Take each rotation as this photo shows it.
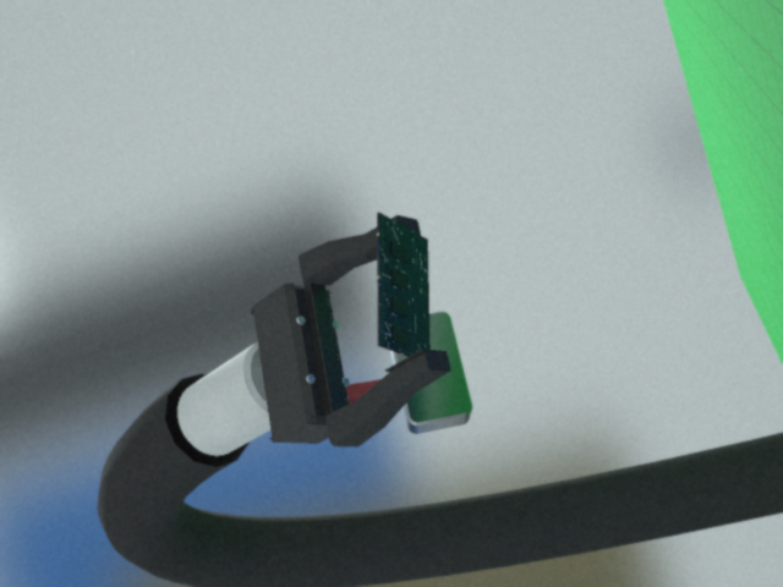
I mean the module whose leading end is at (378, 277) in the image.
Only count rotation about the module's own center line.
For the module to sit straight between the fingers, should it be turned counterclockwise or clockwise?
Counterclockwise
